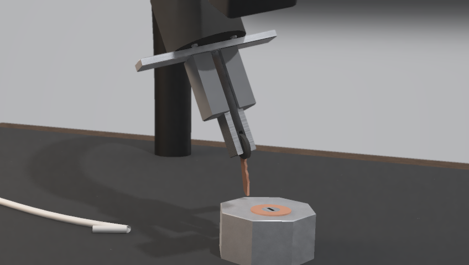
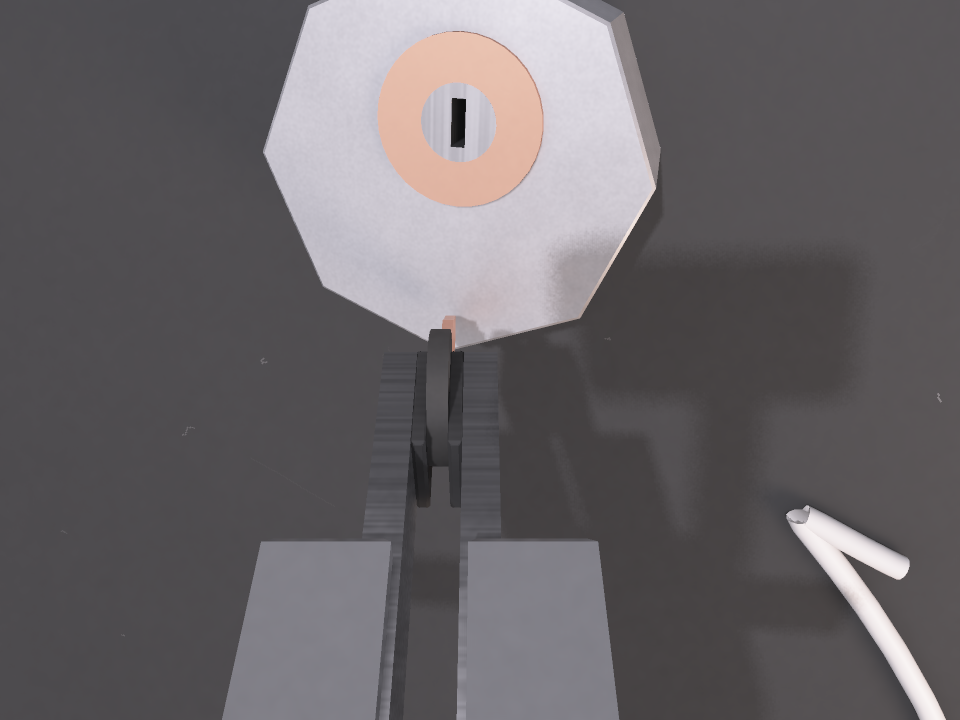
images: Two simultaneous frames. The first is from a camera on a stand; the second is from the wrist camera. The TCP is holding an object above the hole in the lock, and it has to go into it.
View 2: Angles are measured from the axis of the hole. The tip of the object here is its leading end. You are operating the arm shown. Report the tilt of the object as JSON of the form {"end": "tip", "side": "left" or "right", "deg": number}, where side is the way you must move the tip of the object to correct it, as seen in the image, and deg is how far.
{"end": "tip", "side": "right", "deg": 13}
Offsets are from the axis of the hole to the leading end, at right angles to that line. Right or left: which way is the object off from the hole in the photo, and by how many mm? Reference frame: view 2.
Left, 1 mm
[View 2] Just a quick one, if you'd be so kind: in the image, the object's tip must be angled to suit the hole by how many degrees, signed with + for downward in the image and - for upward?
-8°
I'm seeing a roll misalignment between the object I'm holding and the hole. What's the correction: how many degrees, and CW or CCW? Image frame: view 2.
3° CW
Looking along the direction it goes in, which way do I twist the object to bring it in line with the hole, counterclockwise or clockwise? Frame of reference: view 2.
Twist it 3° clockwise.
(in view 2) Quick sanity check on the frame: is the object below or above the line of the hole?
Below
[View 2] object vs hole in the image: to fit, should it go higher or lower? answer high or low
high
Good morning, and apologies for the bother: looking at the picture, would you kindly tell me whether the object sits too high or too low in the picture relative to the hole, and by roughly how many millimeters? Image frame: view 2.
Too low, by 38 mm
